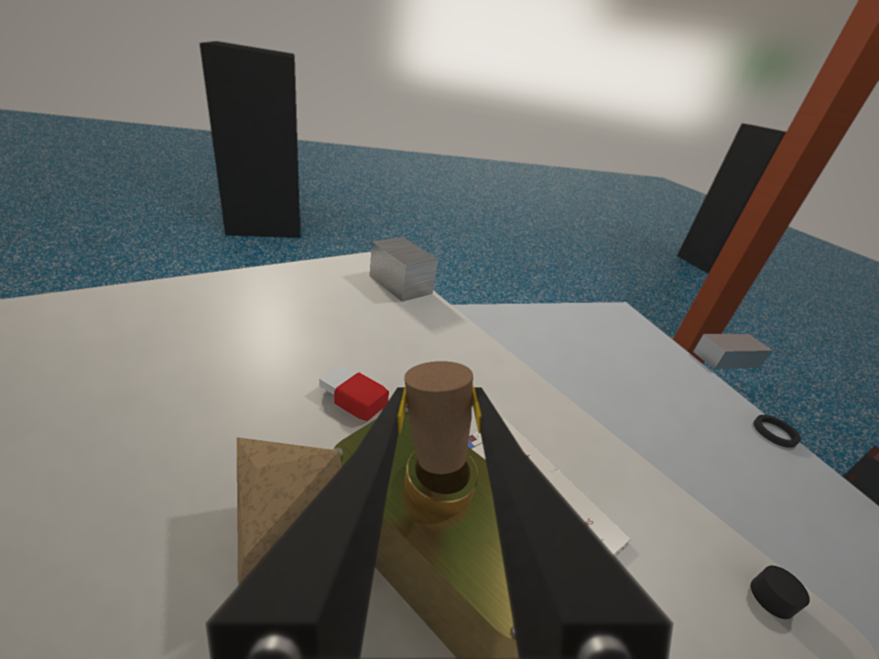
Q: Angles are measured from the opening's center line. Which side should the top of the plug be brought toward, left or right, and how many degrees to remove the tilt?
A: Right, 13°

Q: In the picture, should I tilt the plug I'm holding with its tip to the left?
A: Yes

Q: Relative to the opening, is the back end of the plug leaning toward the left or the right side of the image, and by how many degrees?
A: Toward the left side, 13 degrees

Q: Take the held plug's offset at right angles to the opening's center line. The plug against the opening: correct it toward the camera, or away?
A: away

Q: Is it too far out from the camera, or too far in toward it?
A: Too far in toward the camera, 8.0 mm.

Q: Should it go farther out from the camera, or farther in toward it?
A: Farther out from the camera, 8.0 mm.

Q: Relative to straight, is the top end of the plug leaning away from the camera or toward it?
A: It leans 11 degrees away from the camera.

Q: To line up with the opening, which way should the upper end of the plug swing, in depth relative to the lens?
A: Toward the lens

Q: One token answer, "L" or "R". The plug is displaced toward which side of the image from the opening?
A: L

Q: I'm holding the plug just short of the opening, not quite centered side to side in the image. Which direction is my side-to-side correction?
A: Rightward.

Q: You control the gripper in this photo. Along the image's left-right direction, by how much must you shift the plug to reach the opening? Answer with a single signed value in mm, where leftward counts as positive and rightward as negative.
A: -1.5 mm
